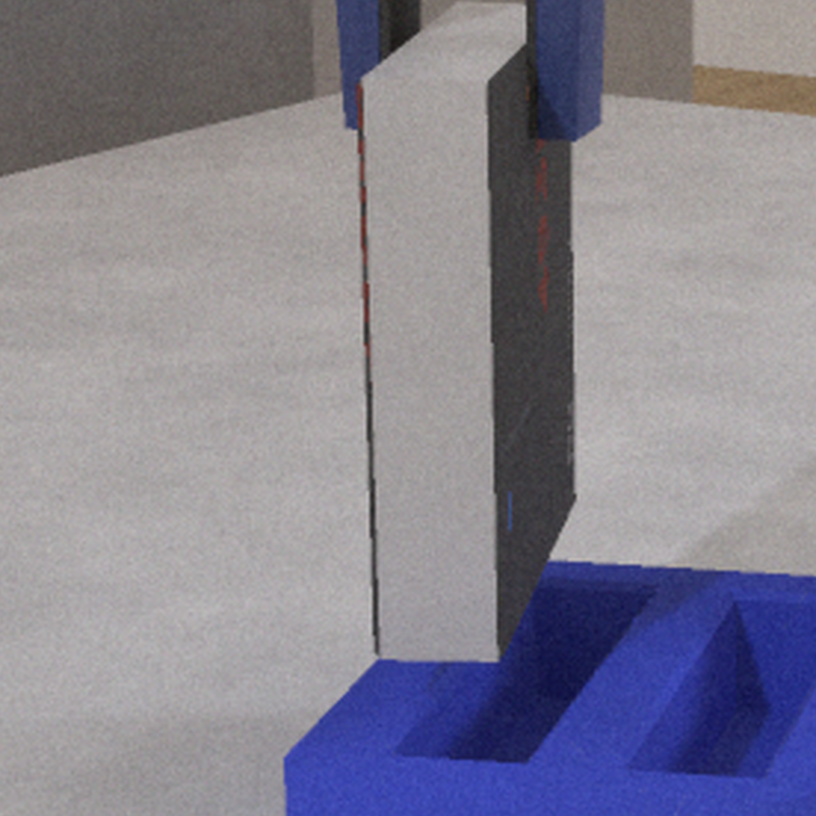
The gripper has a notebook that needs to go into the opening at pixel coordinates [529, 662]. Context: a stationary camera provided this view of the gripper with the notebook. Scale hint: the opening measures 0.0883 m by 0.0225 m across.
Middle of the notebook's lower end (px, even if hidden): (482,576)
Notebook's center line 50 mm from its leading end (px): (477,304)
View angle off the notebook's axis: 71.5 deg
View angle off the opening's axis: 69.9 deg
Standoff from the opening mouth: 11.4 mm
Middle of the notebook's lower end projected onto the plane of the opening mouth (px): (484,636)
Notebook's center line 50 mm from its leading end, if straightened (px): (477,304)
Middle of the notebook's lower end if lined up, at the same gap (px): (528,601)

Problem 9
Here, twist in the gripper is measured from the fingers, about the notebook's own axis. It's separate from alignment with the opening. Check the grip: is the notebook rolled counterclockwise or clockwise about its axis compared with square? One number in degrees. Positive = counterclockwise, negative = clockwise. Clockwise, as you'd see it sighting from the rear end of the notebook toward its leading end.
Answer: 7.1

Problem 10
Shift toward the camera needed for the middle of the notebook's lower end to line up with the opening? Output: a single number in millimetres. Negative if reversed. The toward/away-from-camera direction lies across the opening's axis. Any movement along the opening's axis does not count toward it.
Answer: 14.2

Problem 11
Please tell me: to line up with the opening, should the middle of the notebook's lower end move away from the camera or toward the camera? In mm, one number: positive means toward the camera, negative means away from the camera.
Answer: 14.2

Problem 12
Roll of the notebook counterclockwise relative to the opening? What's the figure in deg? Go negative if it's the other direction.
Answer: 7.1

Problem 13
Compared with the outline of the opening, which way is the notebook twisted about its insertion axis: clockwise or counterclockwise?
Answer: It's twisted counterclockwise.
